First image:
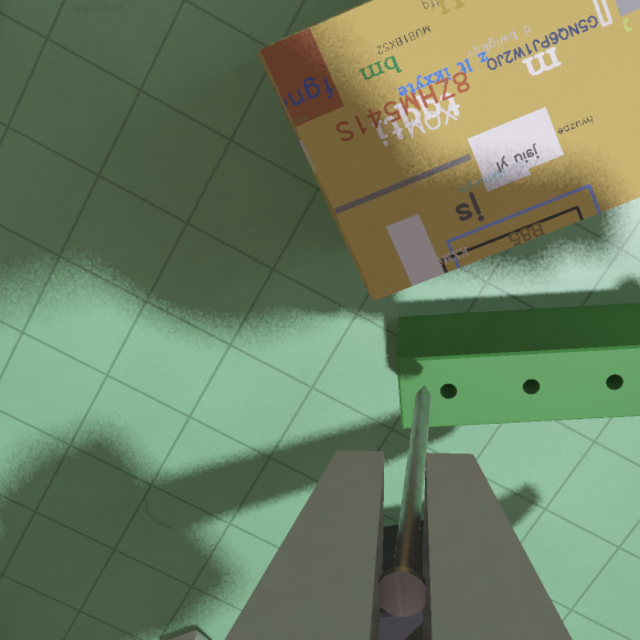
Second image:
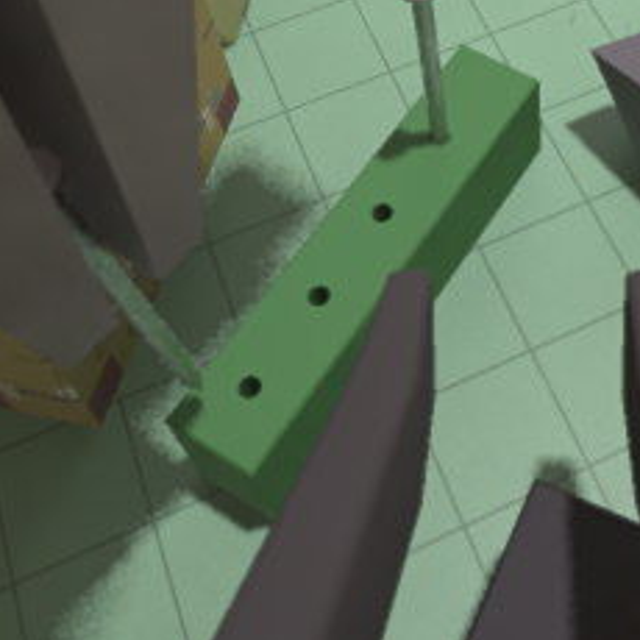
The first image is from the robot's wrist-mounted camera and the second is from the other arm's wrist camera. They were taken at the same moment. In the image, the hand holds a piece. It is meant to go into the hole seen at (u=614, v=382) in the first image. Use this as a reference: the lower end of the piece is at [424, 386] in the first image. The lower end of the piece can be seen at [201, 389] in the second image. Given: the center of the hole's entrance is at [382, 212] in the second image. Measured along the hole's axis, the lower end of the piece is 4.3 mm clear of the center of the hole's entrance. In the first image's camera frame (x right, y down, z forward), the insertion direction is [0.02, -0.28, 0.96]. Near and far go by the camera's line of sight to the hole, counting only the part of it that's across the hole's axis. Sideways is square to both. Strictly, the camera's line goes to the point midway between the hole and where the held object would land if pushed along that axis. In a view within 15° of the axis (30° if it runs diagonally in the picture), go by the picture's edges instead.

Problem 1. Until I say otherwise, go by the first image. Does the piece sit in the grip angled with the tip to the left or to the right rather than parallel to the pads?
Right
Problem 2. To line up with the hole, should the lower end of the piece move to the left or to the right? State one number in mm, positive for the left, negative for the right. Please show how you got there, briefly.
Tip at [424, 386], hole at [614, 382]
Gap along the axis ≈ 4.3 mm
Pushed straight in, it lands at [424, 375]
Its miss has a component of 182.9 px to the left
Scale that way ≈ 5.29 px/mm
Offset = 182.9 / 5.29 = 34.6 mm
Final answer: -34.6
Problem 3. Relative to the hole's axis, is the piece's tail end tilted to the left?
Yes
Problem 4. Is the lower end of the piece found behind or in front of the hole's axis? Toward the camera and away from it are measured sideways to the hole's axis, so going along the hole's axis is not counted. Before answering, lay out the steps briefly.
The first image: tip at [424, 386], hole at [614, 382]
The second image: tip at [201, 389], hole at [382, 212]
Let g be the gap along the axis, d the offset away from the first image's camera, and s the offset to the right in the first image
s ≈ -34.6 mm
In the first image it looks -12.8 mm out along the axis: 0.5 g + 0.85 d + 0.18 s = -12.8
In the second image it looks -17.1 mm out along the axis: 0.51 g - 0.49 d + 0.7 s = -17.1
Solving: g = 4.2 mm, d = -10.2 mm
Final answer: In front
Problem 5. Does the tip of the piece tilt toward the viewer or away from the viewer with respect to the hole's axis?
Away
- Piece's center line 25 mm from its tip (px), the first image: [416, 457]
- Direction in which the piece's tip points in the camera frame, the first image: [0.08, -0.25, 0.97]
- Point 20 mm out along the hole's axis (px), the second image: [365, 139]
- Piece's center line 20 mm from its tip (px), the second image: [153, 328]
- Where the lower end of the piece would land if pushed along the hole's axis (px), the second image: [208, 401]
